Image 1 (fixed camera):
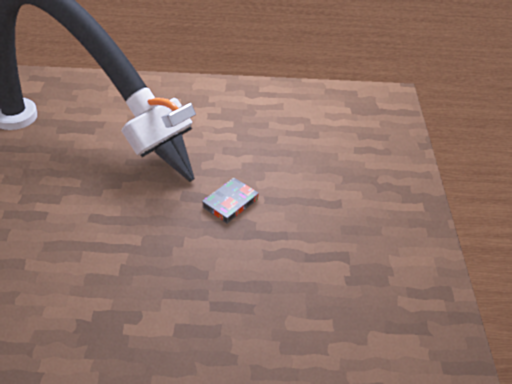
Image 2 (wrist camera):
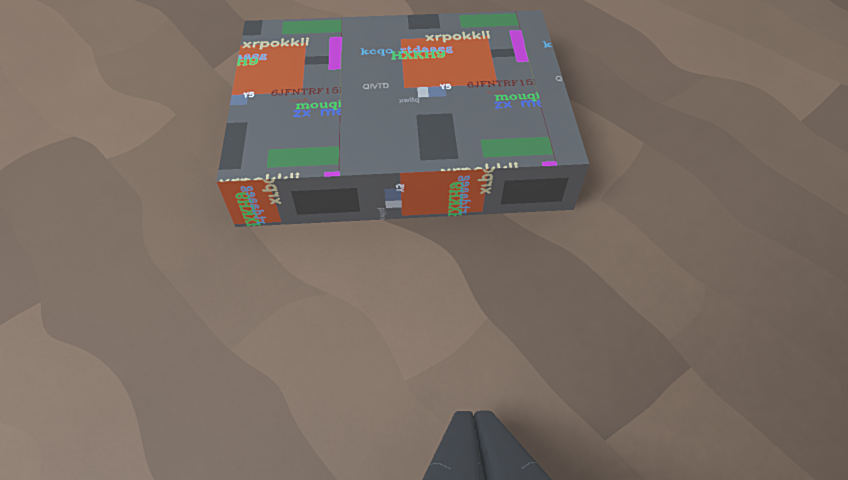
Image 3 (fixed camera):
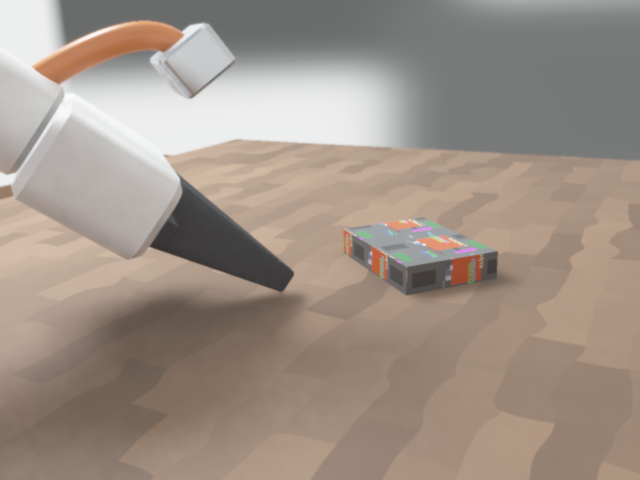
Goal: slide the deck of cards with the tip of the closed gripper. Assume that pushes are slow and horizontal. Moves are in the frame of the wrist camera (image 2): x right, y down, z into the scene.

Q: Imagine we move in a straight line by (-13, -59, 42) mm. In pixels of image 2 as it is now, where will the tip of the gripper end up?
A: (409, 158)

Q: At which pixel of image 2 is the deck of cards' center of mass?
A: (400, 110)

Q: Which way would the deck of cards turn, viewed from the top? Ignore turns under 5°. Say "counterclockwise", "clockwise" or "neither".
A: neither

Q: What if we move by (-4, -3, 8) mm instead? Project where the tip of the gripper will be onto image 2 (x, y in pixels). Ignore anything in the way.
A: (448, 410)

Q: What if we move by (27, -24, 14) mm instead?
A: (596, 303)
